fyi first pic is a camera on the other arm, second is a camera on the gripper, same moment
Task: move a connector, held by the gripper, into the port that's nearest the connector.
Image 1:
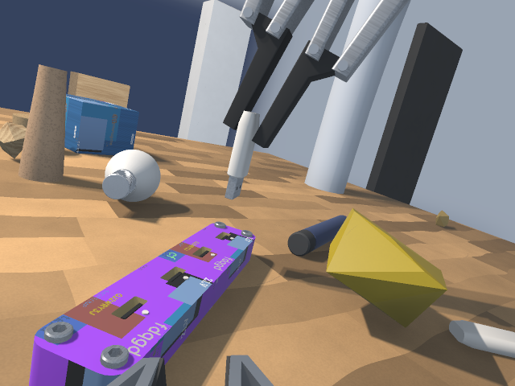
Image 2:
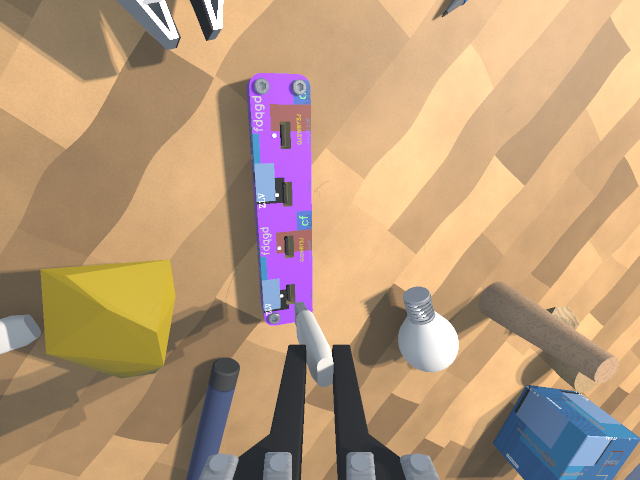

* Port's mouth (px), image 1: (223, 235)
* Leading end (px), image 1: (232, 196)
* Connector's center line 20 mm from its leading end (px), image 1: (240, 160)
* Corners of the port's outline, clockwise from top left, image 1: (214, 237), (222, 231), (230, 234), (223, 240)
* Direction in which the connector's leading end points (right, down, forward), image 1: [-0.24, 0.94, 0.25]
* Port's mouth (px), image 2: (290, 294)
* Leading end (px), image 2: (299, 312)
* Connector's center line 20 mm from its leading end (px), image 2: (309, 335)
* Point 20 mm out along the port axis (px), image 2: (299, 313)
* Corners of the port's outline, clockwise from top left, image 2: (286, 284), (294, 283), (295, 303), (286, 304)
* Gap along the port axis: 23.3 mm
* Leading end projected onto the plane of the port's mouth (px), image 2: (289, 290)
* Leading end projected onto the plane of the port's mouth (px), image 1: (222, 237)
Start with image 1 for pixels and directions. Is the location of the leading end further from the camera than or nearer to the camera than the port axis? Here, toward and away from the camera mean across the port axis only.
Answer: Nearer
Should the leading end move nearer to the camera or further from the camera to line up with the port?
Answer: Further
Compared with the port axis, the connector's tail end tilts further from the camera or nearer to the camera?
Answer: Nearer
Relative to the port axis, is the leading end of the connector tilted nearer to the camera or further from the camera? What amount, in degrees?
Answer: Further, 2.4 degrees
